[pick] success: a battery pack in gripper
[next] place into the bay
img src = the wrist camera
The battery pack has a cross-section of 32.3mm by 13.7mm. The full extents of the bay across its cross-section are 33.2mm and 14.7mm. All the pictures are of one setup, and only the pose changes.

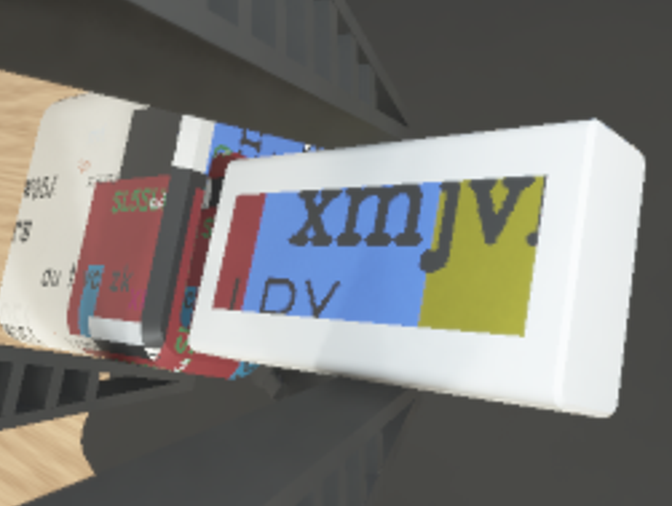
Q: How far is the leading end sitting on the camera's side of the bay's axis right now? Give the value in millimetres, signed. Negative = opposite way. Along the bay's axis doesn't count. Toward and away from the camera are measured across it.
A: 8.0

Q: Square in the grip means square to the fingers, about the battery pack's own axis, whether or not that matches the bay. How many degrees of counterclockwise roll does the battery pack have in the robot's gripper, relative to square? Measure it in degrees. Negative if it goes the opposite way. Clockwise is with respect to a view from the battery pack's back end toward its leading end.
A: -16

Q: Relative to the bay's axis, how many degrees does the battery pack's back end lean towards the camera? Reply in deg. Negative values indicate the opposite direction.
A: 0

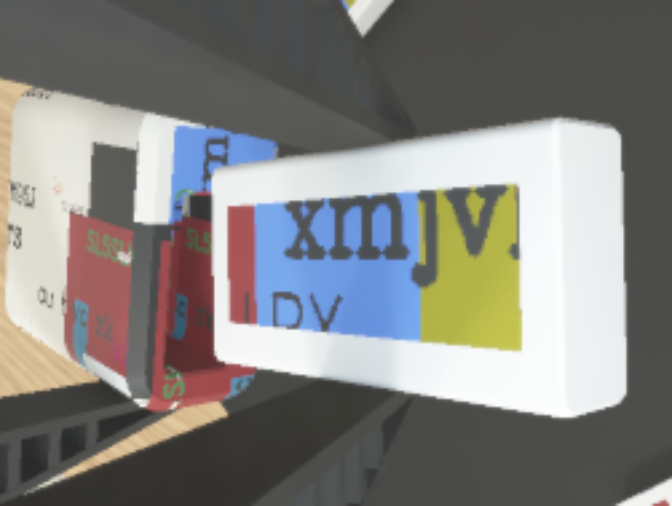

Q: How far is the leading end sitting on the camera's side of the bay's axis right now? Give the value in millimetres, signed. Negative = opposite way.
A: 4.1

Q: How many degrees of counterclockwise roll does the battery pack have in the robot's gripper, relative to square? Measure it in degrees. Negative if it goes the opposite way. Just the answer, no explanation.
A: 0

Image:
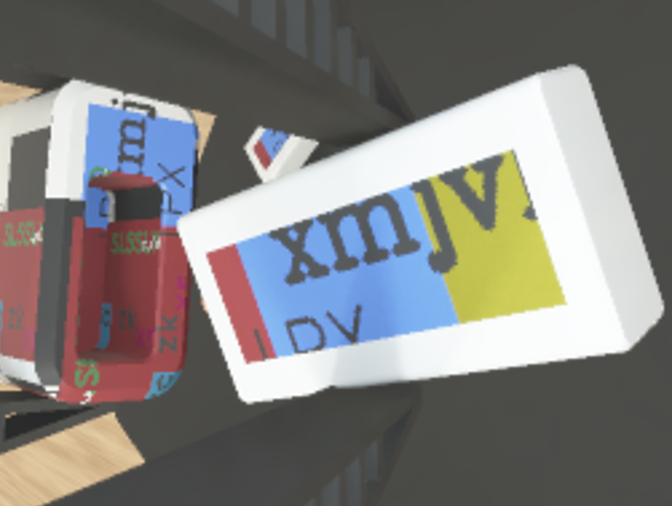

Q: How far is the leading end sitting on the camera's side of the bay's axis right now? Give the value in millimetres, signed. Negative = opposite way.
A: -8.7

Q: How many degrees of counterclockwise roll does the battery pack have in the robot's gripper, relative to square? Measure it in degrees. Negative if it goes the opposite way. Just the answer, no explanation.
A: 15

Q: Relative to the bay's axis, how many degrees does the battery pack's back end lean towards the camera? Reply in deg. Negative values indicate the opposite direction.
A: -4

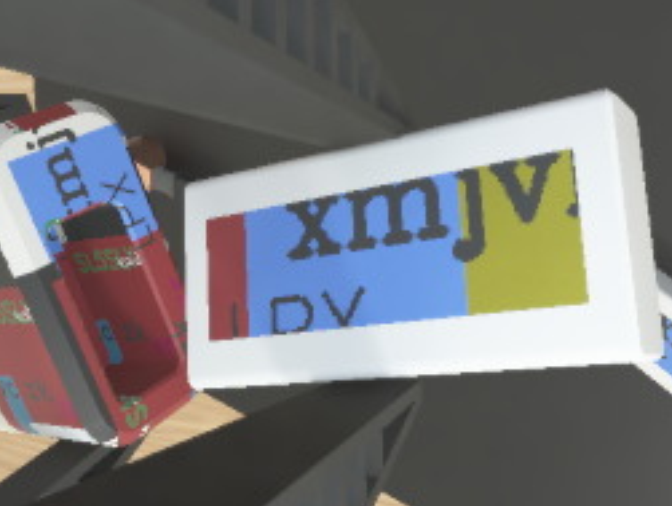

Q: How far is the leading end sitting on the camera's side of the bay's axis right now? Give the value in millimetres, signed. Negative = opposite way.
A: -3.5

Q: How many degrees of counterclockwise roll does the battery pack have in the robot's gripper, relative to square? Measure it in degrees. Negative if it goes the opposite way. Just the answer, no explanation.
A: -7

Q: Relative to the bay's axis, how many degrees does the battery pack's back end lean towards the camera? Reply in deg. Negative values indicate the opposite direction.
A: -9
